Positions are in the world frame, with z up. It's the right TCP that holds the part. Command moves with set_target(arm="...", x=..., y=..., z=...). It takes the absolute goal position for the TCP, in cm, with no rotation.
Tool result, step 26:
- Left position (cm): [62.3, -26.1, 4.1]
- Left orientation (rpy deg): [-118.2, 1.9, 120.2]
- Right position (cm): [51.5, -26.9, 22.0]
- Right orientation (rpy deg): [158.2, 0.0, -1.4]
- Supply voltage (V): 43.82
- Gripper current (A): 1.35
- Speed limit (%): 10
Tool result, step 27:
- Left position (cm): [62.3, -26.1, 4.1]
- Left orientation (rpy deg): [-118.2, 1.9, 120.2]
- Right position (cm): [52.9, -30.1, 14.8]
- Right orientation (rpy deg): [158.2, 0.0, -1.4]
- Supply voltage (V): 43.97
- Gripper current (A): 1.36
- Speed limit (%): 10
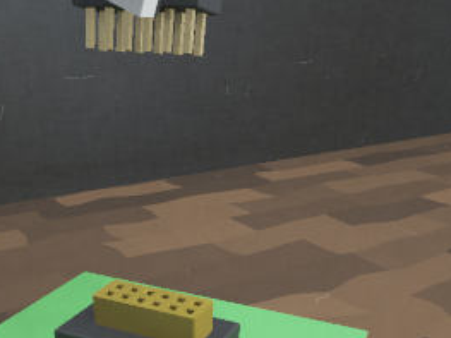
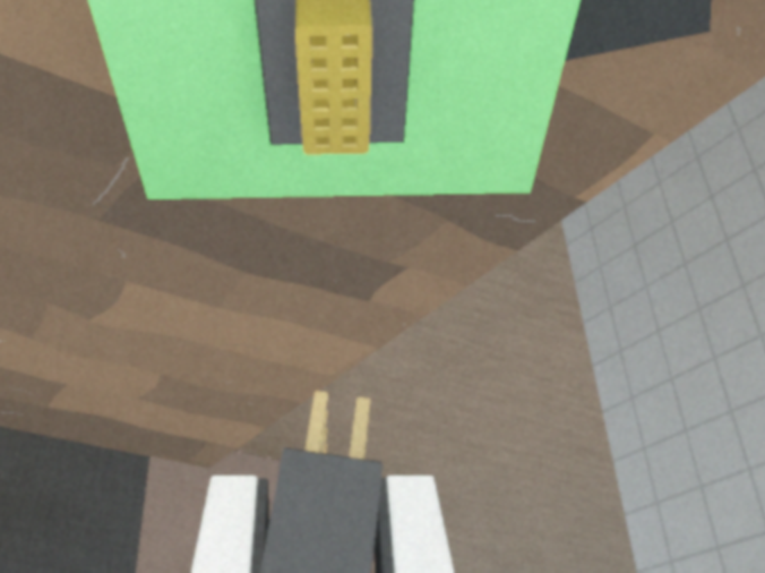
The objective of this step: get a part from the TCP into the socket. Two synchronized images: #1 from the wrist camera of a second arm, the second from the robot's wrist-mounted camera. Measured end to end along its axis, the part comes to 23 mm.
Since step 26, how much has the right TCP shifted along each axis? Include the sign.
[1.4, -3.2, -7.2]

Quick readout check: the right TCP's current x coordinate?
52.9 cm

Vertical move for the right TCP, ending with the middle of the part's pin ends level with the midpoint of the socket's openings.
set_target(arm="right", x=52.9, y=-30.1, z=8.7)
